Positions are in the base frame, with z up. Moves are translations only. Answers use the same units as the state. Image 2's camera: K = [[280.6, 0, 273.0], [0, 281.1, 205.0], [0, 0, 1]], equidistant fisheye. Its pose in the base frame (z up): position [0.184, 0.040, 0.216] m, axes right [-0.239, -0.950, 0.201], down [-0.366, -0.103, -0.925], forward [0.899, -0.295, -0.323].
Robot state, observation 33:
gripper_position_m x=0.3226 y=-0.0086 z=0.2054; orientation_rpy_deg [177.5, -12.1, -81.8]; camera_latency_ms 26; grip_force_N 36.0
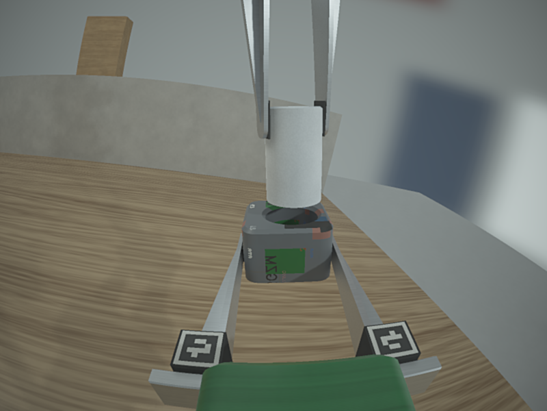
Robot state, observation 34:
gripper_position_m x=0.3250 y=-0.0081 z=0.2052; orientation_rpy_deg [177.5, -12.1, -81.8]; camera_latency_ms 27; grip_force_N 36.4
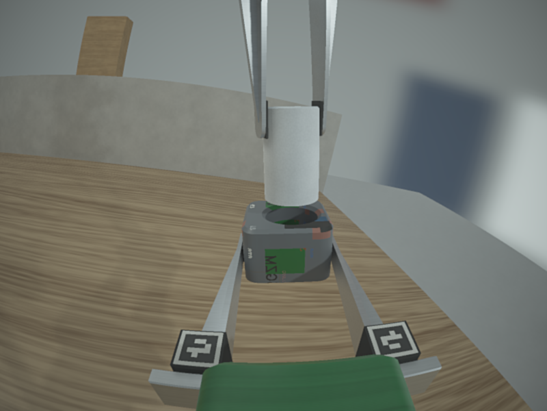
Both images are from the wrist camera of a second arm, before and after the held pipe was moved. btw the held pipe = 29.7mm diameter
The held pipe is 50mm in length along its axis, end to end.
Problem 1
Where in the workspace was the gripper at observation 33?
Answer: x=0.3226 y=-0.0086 z=0.2054
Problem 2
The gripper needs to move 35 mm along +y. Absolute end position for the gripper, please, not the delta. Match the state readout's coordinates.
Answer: x=0.3250 y=0.0269 z=0.2052
